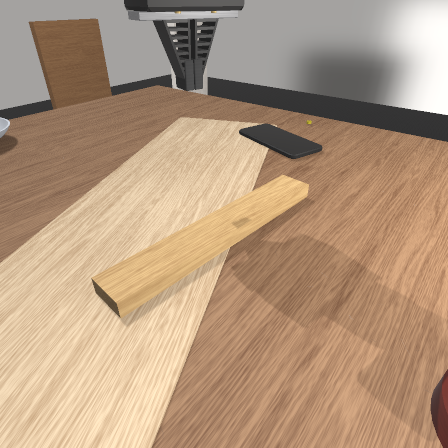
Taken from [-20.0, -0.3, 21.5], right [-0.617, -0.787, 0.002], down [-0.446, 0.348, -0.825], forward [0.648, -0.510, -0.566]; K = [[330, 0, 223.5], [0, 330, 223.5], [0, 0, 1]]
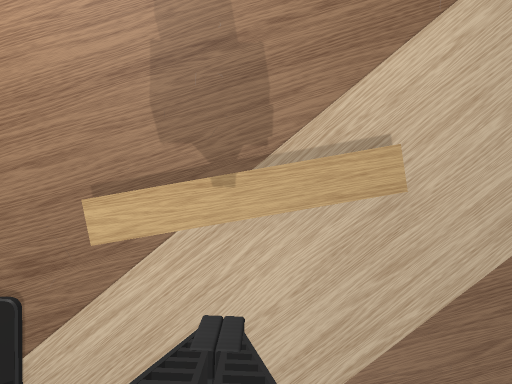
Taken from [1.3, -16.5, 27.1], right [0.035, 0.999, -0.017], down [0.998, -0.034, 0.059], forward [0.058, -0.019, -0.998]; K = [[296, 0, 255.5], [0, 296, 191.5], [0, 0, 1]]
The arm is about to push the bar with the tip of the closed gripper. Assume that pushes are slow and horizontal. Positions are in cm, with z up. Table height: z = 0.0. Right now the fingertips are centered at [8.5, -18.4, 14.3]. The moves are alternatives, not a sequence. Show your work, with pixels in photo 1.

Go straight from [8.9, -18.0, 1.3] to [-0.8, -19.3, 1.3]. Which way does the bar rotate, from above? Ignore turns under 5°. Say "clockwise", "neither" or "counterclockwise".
Center of mass: [222, 228]
Path: [191, 204] to [255, 238]
Looking along the push, its line passes 0.7 cm left of the center of mass.
Pushing on the left turns it clockwise.
Answer: clockwise

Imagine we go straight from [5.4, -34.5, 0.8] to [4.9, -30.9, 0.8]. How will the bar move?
Center of mass: [222, 228]
Path: [305, 179] to [290, 188]
The line of the push goes through the center of mass.
That leaves almost no lever to turn it.
Answer: It slides along with almost no turn.
